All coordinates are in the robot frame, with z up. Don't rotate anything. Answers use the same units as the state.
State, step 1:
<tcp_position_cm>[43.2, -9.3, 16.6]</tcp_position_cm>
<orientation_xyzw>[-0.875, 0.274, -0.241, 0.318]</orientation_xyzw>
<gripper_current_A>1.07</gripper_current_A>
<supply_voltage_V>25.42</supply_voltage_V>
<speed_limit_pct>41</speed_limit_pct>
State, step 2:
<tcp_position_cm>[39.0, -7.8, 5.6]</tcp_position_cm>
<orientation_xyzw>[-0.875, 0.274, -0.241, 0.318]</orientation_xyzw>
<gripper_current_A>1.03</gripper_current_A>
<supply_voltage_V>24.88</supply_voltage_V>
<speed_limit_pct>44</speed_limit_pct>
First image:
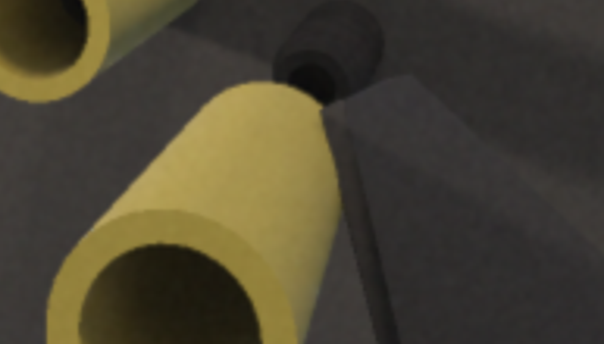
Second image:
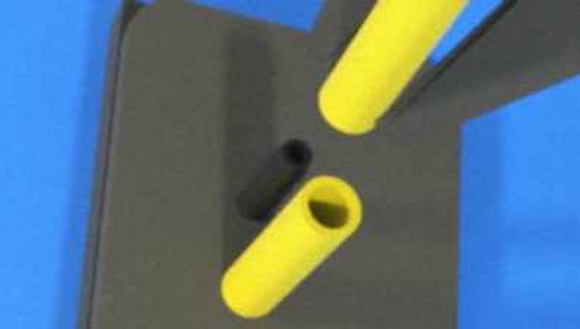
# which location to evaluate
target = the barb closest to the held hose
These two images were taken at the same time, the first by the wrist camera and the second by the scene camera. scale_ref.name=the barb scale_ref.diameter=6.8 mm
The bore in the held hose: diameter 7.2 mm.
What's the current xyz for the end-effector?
[39.0, -7.8, 5.6]

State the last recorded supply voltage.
24.88 V
